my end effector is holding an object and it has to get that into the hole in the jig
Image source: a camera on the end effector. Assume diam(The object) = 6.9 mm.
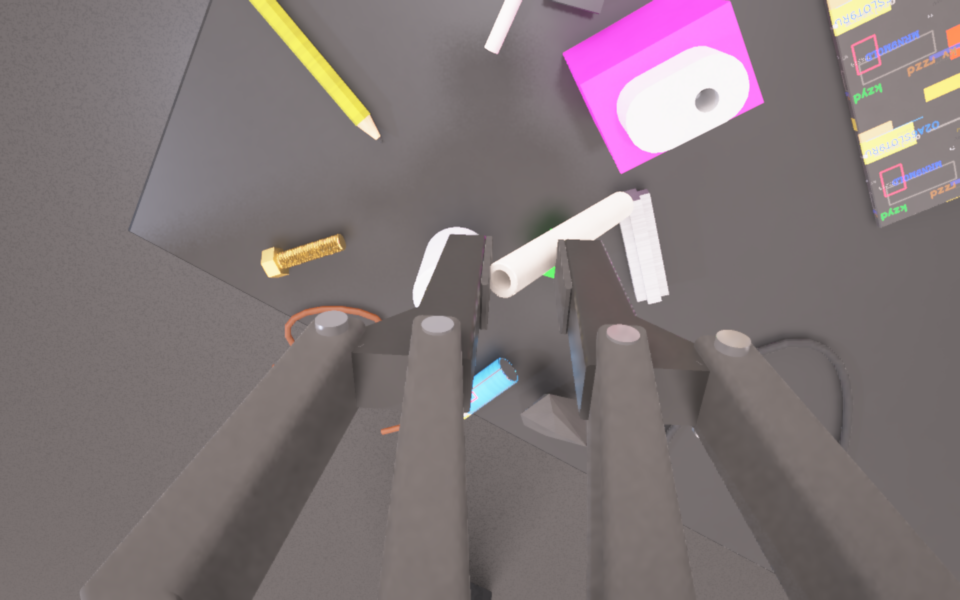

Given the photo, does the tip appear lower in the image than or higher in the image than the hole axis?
lower

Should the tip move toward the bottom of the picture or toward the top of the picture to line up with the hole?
up

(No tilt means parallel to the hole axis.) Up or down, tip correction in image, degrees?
Up 3°

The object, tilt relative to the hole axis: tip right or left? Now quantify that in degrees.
30° right

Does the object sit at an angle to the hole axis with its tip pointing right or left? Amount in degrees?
30° right
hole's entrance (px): [706, 100]
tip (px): [620, 205]
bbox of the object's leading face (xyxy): [608, 192, 633, 218]
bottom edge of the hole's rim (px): [704, 112]
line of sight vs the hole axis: 20°
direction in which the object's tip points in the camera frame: [0.55, -0.36, 0.75]
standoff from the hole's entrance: 52 mm
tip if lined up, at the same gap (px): [766, 141]
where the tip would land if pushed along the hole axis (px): [597, 151]
